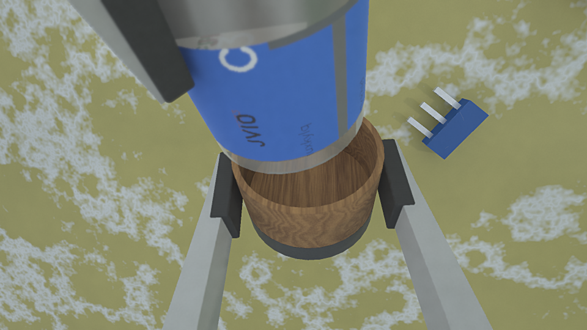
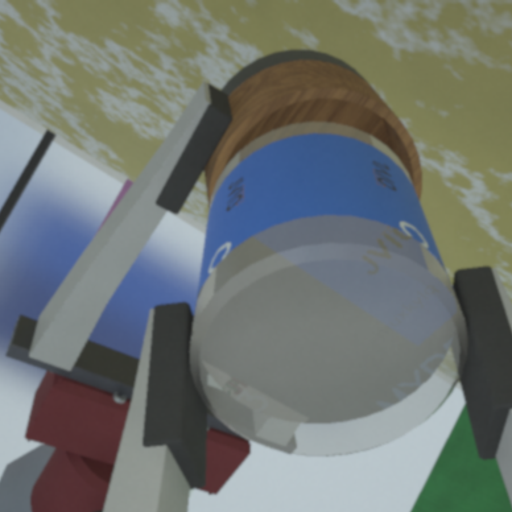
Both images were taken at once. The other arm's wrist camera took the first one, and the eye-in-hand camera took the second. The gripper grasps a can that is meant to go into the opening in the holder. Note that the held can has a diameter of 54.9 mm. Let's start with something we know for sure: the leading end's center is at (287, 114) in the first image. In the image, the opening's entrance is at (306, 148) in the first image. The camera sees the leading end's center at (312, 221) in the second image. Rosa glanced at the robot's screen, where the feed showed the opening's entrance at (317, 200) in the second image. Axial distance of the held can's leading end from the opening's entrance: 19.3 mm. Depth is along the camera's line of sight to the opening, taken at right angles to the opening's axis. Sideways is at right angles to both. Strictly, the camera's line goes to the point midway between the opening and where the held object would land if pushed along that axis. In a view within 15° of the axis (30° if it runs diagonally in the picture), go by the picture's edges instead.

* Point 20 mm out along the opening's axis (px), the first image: (303, 111)
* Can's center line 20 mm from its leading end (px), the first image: (276, 70)
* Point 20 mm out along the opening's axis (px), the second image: (331, 232)
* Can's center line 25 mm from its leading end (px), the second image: (318, 273)
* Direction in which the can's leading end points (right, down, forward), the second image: [-0.03, -0.65, 0.76]
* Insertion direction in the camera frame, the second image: [-0.15, -0.62, 0.77]
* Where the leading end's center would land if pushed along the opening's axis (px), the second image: (300, 191)
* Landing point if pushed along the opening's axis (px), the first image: (292, 149)

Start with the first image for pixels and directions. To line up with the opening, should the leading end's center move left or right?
Right

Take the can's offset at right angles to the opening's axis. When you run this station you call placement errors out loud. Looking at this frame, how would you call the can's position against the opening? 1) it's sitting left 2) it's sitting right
1

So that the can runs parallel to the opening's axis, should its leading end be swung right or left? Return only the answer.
Left

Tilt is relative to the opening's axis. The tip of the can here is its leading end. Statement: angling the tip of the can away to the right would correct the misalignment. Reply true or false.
false

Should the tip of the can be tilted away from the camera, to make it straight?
No

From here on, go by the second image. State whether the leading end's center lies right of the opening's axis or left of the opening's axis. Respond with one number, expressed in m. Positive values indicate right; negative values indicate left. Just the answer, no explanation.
-0.0034

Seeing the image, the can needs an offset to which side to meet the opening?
The right
